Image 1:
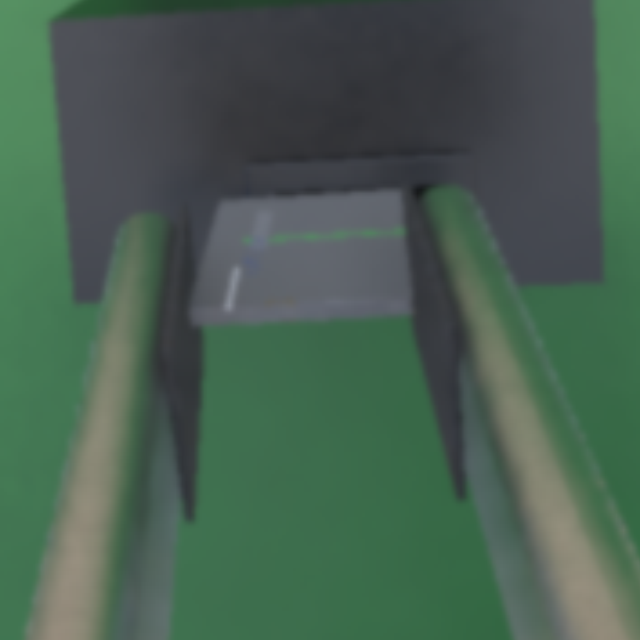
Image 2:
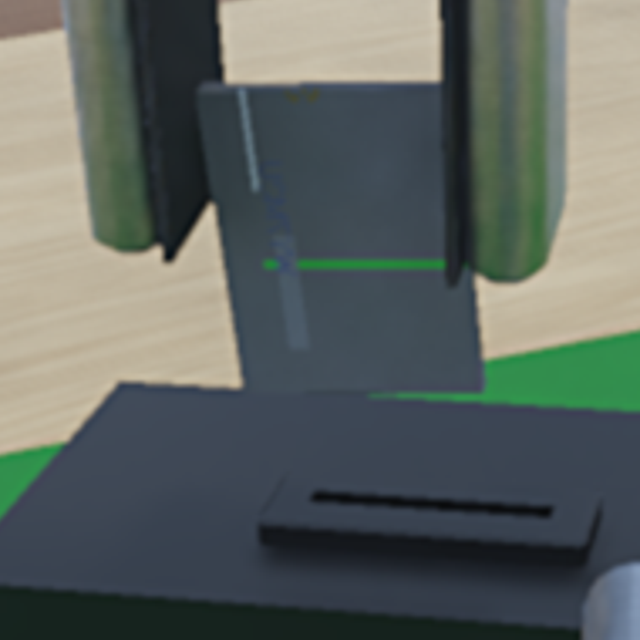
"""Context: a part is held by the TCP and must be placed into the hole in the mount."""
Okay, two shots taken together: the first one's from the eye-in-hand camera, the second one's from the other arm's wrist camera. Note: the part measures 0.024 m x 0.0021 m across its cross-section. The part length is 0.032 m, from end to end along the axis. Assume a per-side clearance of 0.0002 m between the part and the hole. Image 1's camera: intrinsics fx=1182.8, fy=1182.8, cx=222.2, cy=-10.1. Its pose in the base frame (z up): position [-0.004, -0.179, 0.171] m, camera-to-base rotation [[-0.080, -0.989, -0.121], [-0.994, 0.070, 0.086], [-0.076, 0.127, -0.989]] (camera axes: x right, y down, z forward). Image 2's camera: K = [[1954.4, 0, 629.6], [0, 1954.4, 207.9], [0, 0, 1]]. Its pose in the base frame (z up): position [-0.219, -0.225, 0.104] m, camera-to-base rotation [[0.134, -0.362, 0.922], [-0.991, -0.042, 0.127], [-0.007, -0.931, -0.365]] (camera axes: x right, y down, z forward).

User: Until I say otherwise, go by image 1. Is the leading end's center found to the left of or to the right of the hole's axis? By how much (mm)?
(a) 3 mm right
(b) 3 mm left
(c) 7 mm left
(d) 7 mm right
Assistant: c
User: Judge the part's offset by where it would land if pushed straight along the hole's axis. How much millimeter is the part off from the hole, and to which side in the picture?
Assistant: 7 mm to the left
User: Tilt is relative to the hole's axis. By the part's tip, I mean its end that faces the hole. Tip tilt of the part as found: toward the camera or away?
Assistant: As found, the tip is tilted 4° toward the camera.
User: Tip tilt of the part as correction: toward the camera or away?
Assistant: As correction, the tip should be tilted 4° away from the camera.
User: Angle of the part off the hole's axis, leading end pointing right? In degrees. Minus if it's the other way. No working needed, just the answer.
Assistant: 2
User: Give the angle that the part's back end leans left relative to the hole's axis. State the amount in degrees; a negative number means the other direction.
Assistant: 2
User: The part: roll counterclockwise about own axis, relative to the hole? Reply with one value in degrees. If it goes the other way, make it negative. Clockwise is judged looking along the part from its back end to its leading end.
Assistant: 2
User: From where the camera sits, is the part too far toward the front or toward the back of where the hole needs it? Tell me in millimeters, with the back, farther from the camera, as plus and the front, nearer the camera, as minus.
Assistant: -3 mm
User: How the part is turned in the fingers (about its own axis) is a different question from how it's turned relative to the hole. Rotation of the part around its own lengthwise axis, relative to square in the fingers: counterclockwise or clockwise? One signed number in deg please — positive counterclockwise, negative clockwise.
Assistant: 0
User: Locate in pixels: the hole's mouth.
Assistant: (360, 196)
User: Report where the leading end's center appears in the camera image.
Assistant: (310, 202)
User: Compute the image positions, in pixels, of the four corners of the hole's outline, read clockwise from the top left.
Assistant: (274, 192), (446, 183), (447, 200), (275, 208)
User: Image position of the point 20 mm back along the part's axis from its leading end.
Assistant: (304, 265)
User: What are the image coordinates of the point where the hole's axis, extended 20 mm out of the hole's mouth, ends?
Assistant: (366, 244)
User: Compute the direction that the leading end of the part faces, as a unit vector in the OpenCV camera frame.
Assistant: [0.11, -0.19, 0.98]
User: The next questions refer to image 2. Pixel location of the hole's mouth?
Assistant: (430, 504)
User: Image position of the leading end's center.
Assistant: (364, 389)
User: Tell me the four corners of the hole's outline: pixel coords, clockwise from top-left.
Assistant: (314, 490), (555, 506), (550, 518), (307, 502)
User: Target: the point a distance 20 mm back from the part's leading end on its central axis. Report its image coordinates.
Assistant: (340, 204)
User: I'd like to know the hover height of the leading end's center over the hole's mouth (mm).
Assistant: 11 mm
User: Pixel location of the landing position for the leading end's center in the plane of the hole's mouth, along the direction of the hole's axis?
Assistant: (370, 485)
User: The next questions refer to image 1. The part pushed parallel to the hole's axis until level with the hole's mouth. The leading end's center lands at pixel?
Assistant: (310, 179)
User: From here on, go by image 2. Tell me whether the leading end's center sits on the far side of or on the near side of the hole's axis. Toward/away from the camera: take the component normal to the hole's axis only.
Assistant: far side
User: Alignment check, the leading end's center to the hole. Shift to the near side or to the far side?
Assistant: near side
